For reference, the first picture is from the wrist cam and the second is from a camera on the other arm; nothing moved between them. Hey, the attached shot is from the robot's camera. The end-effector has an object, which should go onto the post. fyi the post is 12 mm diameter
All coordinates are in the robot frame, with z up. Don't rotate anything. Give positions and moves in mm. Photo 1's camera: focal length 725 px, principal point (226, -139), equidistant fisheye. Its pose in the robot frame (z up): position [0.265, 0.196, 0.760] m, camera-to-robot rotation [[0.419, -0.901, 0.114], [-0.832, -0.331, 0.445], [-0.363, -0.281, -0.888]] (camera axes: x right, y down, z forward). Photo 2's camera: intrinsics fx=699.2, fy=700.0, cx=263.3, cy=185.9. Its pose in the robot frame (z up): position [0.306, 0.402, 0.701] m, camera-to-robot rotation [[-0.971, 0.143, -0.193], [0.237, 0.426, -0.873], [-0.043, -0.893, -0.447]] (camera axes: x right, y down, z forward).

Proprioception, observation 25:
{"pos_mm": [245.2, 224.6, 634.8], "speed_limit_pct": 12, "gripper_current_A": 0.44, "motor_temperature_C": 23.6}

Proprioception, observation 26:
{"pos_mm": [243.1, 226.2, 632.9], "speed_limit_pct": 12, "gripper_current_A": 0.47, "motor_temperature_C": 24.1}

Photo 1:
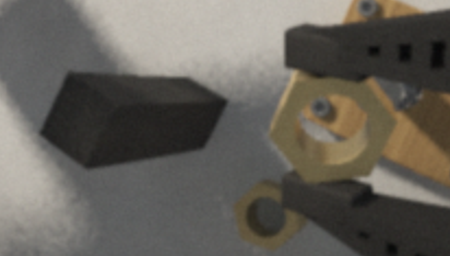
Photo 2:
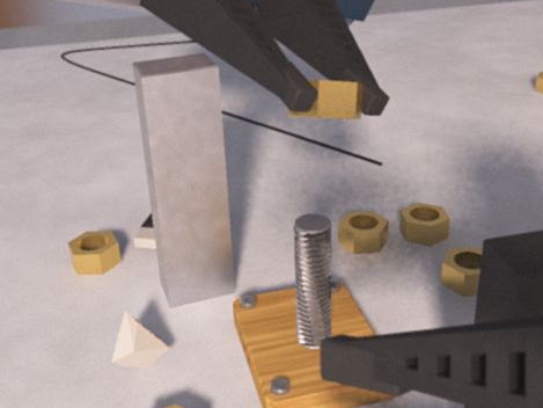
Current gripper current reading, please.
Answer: 0.47 A
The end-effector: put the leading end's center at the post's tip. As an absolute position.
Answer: [246.9, 224.9, 598.4]
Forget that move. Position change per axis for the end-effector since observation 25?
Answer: [-2.1, 1.6, -1.9]
